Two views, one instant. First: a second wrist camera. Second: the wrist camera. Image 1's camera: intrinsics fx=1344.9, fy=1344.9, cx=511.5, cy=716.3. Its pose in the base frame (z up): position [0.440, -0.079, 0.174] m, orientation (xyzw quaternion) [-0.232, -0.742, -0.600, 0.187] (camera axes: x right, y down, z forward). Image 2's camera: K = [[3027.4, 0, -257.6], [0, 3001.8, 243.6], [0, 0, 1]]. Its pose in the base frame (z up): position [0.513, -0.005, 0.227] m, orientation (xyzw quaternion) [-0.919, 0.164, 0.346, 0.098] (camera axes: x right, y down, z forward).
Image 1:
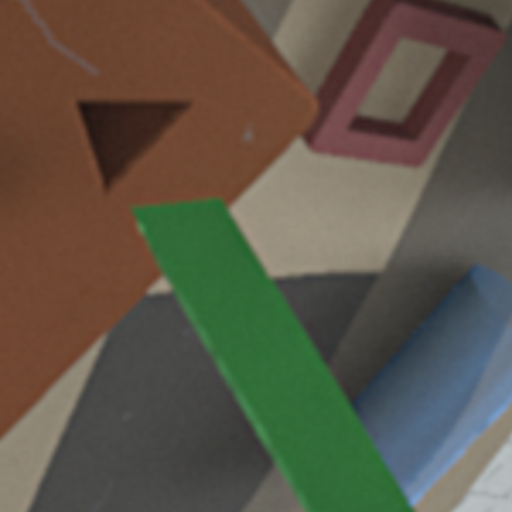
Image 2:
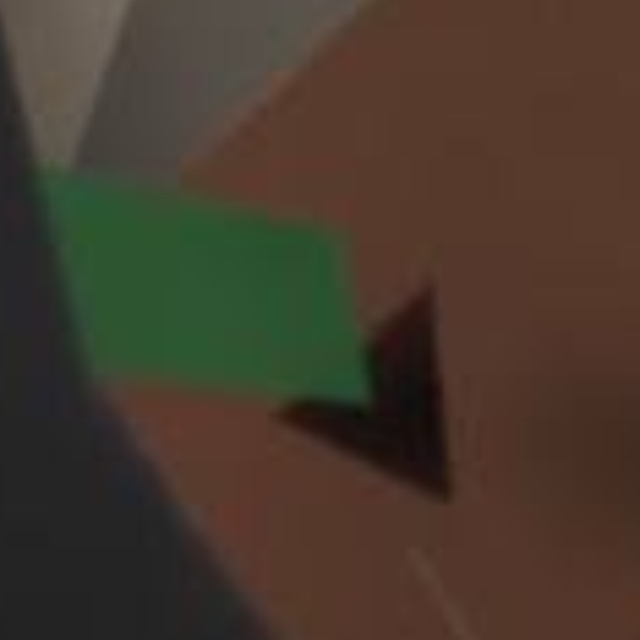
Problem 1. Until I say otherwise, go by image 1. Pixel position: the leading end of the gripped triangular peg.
[170, 223]
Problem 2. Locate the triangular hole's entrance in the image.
[124, 134]
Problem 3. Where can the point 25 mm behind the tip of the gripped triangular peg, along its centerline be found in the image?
[303, 444]
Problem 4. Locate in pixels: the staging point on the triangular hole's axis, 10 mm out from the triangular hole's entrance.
[181, 215]
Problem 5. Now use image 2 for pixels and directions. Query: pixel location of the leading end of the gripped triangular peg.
[308, 326]
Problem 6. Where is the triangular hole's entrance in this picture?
[384, 405]
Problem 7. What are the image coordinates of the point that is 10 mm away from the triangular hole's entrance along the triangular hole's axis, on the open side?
[280, 400]
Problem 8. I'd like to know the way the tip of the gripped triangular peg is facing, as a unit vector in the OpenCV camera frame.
[0.63, 0.10, 0.77]
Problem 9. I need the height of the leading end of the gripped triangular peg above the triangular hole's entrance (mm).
7.4 mm
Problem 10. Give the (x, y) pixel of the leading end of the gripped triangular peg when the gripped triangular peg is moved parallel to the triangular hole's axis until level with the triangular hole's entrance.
[383, 333]
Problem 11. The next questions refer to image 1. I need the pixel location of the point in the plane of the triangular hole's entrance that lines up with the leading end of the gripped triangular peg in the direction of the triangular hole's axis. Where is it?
[129, 165]
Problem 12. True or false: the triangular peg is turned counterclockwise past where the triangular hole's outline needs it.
True
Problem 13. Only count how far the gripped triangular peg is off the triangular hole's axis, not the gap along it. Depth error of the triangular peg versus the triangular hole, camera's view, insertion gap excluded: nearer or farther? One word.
farther
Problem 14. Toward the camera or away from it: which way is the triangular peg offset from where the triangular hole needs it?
Away
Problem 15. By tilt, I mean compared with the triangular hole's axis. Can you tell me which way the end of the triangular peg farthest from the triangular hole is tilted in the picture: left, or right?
Left
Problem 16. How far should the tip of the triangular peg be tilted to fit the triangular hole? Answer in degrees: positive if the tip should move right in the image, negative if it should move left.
-3°
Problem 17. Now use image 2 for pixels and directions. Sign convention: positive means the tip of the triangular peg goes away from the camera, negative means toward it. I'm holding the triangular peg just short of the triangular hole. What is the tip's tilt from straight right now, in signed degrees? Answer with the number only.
2
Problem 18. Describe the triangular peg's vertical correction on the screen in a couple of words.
Move it down
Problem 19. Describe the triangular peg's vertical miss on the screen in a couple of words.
Too far up
